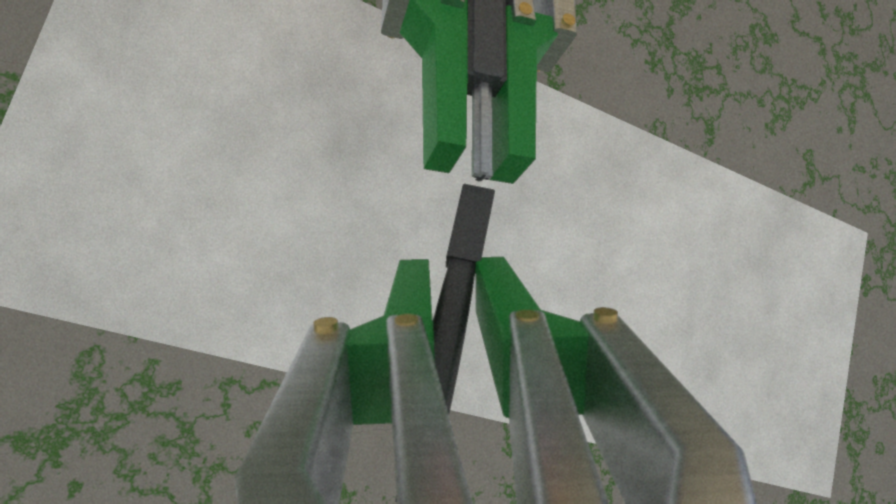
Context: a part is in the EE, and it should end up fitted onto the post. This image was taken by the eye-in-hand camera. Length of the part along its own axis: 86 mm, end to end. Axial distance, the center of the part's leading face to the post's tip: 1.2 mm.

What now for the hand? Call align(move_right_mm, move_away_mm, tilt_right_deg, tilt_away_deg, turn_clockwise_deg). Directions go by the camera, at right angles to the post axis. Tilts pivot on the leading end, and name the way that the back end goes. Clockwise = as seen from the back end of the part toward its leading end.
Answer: align(1.2, -7.6, 11, 3, 15)
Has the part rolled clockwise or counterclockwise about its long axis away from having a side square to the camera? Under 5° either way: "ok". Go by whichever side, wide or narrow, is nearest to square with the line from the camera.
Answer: ok
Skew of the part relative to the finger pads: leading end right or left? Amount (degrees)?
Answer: right, 14°
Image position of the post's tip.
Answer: (481, 178)
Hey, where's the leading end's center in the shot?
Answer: (477, 193)
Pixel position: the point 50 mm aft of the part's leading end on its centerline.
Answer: (442, 358)
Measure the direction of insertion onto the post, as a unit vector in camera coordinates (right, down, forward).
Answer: [0.02, -0.94, 0.35]
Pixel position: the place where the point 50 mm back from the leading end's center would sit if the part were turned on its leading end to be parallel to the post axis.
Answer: (477, 364)
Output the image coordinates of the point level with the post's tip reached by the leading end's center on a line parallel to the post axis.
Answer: (477, 190)
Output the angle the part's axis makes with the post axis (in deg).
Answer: 11°
